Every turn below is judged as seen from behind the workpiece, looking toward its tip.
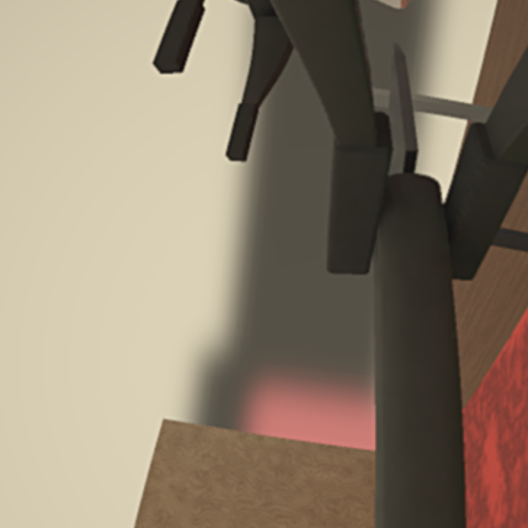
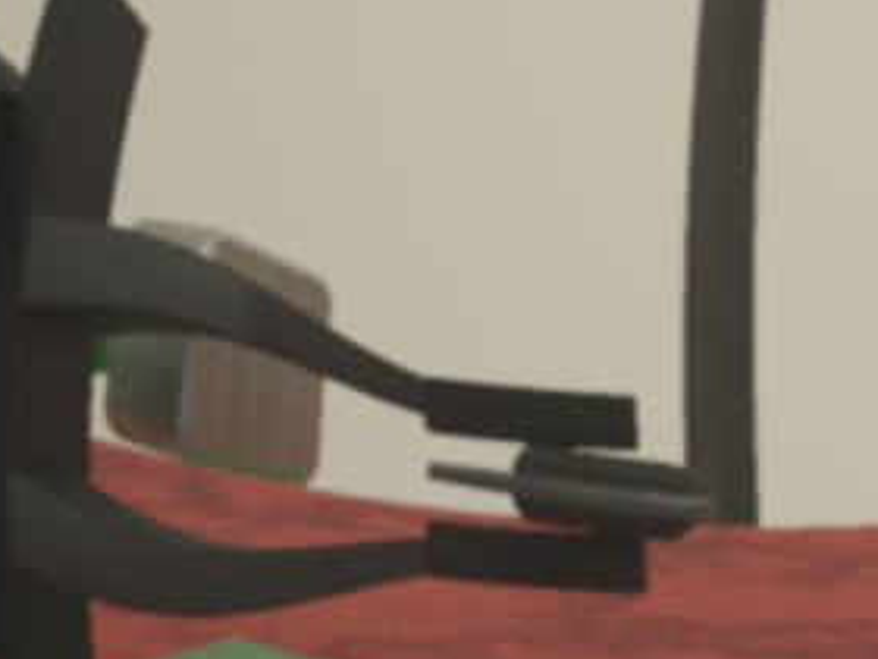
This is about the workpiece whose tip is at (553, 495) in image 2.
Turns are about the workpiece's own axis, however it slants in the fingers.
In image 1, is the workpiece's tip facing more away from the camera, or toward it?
Away
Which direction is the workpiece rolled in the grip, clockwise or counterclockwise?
Counterclockwise
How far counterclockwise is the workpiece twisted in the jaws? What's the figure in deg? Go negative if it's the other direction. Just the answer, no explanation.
4.4
